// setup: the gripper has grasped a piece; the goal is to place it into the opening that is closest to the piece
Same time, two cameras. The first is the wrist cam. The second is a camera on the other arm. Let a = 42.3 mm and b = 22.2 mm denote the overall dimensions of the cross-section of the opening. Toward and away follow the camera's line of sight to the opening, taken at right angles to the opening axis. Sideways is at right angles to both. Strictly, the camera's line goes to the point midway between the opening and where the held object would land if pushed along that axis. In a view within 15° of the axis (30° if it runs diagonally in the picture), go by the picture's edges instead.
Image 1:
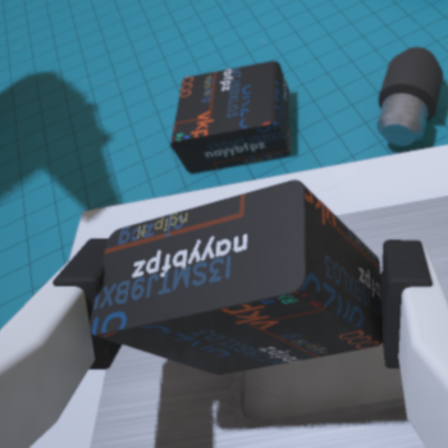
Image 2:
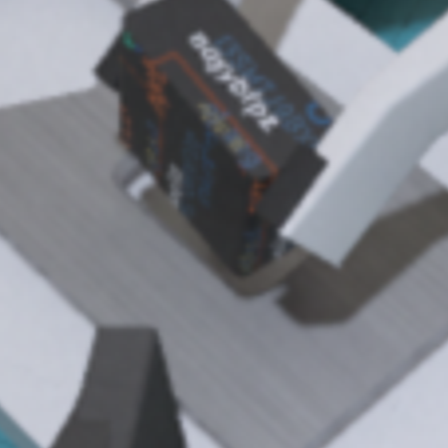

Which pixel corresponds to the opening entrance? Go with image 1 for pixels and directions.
(333, 351)
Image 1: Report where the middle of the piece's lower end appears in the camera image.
(294, 314)
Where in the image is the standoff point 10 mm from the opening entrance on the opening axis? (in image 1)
(323, 332)
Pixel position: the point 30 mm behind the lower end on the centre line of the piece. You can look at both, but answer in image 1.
(207, 264)
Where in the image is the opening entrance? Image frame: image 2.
(223, 199)
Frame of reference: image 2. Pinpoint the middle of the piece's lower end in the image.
(215, 182)
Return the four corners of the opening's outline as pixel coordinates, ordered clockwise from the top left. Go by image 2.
(112, 173), (198, 112), (336, 227), (250, 295)
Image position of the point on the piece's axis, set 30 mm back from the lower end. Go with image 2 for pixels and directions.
(228, 86)
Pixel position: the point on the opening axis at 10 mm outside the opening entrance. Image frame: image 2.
(214, 167)
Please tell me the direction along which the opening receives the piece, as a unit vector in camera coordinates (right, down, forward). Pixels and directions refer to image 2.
[0.00, 0.54, 0.84]
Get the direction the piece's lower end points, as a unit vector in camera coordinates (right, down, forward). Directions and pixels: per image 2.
[-0.24, 0.45, 0.86]
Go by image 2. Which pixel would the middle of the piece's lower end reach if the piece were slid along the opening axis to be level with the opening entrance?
(226, 225)
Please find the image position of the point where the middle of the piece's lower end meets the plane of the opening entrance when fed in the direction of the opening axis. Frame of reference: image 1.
(309, 339)
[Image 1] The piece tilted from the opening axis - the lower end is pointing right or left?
Right
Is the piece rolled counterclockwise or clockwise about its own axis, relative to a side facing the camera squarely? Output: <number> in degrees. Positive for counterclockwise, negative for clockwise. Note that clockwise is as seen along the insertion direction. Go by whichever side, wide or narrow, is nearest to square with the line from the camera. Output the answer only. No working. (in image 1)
35
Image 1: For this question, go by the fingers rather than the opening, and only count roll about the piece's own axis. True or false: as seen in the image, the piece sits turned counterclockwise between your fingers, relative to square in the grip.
True
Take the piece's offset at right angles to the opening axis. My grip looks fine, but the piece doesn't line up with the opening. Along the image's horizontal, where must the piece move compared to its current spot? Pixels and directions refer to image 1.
To the right of it.
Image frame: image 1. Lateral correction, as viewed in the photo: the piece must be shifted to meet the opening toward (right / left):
Right
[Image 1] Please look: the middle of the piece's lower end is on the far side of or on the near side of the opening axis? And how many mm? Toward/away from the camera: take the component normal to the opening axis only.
Far side, 5 mm
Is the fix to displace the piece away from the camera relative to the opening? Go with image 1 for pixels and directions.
No
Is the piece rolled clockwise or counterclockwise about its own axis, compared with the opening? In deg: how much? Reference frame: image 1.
Clockwise, 4°
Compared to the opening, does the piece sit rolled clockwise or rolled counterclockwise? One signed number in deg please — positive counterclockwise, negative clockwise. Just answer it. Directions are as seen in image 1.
-4
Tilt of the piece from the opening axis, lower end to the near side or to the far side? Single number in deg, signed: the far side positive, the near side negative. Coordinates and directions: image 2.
9
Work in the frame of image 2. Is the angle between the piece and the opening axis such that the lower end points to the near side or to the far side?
Far side
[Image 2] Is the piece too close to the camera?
Yes.
